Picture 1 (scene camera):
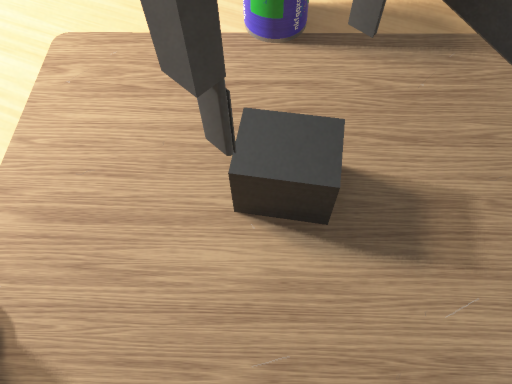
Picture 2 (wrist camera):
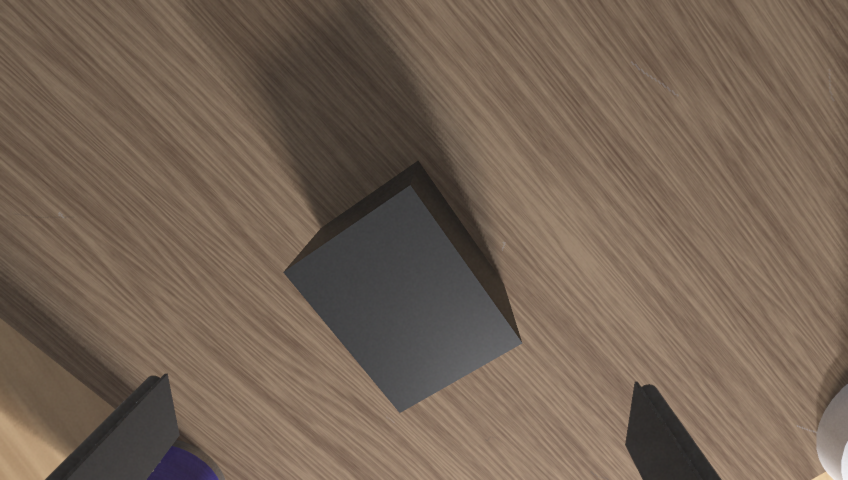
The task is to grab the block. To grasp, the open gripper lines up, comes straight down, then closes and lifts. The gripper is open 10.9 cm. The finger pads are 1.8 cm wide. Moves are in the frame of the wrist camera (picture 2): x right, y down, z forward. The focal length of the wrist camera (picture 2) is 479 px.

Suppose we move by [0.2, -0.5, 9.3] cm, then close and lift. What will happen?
It's held firmly, and lifts cleanly.
